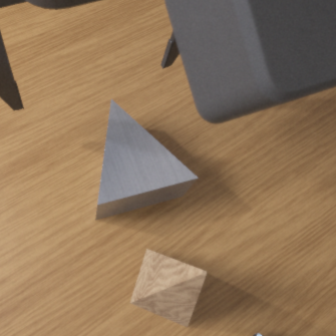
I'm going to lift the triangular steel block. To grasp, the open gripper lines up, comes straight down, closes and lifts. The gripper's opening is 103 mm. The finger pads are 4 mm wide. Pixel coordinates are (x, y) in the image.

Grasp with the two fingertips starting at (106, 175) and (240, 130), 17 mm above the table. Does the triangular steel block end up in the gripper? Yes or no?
No
